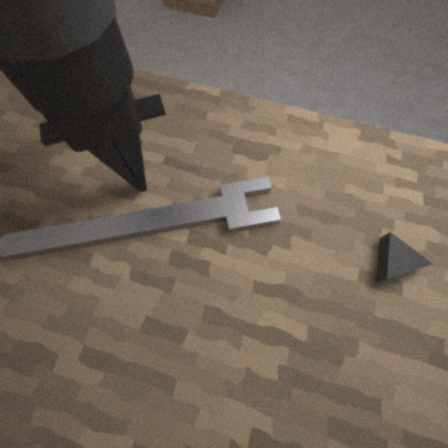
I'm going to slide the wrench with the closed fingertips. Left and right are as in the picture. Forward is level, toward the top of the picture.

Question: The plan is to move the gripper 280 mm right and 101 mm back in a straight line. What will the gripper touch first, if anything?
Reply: The wrench
